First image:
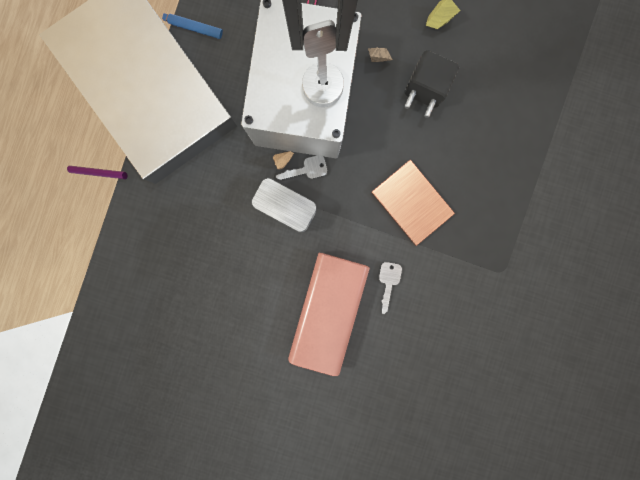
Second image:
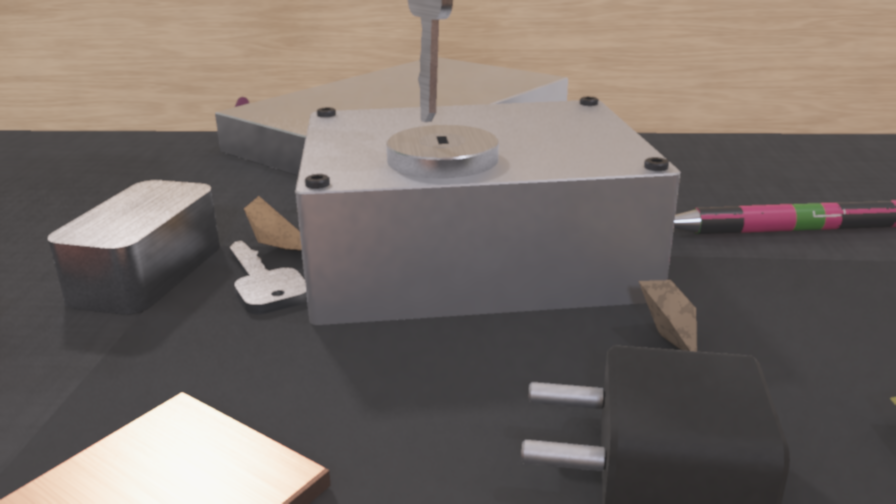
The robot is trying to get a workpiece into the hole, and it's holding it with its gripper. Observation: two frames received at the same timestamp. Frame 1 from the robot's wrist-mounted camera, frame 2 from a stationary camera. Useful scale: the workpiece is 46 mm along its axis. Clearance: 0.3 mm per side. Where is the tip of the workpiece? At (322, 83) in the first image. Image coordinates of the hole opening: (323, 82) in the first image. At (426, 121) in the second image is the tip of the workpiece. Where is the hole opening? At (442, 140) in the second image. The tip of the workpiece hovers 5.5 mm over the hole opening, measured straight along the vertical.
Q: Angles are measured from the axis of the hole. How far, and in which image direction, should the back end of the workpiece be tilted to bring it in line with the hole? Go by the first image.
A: 3° to the right
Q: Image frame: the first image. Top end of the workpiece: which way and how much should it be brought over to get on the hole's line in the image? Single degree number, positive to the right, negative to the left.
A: 3°
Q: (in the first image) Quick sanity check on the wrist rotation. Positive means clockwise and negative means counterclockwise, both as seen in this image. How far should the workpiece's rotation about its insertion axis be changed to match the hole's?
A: 23°
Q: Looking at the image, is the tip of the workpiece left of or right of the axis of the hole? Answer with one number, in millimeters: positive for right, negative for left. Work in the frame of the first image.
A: -0.7
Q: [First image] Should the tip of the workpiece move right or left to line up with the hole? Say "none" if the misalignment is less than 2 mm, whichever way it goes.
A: none
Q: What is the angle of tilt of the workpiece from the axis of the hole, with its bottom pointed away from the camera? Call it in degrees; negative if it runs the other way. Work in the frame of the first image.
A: -4
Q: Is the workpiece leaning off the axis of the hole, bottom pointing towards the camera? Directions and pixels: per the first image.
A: Yes
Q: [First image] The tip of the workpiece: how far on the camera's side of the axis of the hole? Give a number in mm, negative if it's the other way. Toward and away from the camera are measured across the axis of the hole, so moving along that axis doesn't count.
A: 4.3
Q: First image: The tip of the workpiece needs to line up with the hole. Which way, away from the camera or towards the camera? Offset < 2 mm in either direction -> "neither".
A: Away
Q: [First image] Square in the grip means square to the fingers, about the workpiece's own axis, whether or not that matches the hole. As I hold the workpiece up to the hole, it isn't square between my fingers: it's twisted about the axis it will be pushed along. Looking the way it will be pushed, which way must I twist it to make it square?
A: Clockwise
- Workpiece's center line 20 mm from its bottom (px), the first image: (320, 62)
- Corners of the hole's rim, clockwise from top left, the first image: (318, 79), (328, 81), (327, 85), (317, 83)
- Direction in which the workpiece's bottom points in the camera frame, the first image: [0.05, 0.08, 1.00]
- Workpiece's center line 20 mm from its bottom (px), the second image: (428, 46)
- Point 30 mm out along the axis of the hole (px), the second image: (440, 28)
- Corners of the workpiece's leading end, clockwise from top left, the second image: (420, 121), (428, 120), (431, 121), (424, 122)
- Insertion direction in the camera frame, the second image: [0.01, 0.90, 0.43]
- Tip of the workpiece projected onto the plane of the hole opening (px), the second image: (426, 140)
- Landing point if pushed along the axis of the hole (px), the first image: (322, 88)
